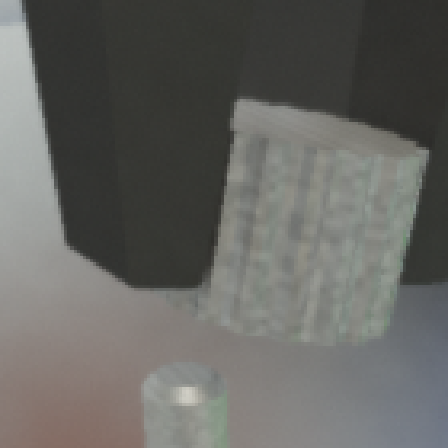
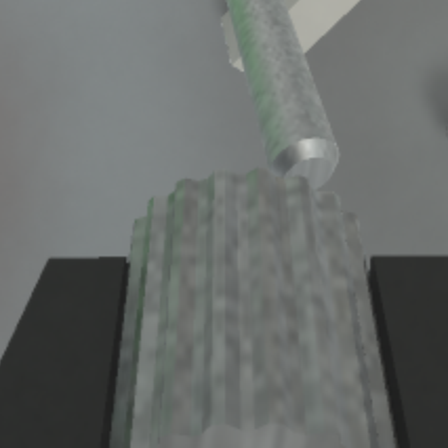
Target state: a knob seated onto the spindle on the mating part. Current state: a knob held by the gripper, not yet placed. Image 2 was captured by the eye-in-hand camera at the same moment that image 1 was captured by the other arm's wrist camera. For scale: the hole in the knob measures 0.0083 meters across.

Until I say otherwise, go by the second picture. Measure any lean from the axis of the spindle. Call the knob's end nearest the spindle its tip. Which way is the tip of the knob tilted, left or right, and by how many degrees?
Right, 11 degrees
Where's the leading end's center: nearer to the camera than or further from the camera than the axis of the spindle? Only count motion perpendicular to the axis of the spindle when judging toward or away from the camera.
Nearer
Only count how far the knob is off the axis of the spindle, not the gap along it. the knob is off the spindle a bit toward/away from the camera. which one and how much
toward, 3 mm
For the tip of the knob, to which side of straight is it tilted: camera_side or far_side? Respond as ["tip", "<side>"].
["tip", "far_side"]
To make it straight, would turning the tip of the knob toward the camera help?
Yes
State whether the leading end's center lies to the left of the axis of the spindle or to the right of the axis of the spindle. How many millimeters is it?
8 mm left
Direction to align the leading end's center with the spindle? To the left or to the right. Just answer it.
Right
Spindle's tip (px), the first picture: (184, 374)
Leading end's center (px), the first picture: (269, 303)
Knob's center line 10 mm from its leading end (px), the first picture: (289, 194)
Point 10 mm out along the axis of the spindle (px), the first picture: (180, 271)
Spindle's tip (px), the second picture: (308, 175)
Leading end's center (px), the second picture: (246, 244)
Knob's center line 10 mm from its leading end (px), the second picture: (250, 389)
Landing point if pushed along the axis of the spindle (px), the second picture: (233, 180)
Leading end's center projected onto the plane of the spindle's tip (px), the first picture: (269, 360)
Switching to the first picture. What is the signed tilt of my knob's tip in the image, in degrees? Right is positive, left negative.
-10°
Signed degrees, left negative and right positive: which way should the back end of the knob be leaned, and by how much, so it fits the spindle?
-10°
